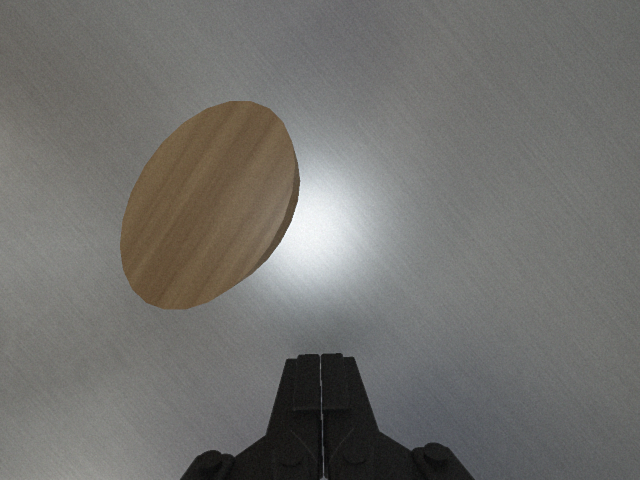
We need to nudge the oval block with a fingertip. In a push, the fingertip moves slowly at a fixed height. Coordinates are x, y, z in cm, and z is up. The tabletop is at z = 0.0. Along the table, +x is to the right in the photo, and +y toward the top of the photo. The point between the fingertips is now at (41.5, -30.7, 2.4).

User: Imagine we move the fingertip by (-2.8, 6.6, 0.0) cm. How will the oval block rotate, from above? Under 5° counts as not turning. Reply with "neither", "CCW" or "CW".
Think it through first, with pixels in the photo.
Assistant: The push goes from (320, 382) to (228, 163).
In the photo, it goes mostly up.
The center of mass is at (222, 209). Projected to the push's height, it's at (216, 208).
The push's line passes right of the center of mass.
Pushing up, right of the center of mass, turns it counterclockwise.
Answer: CCW
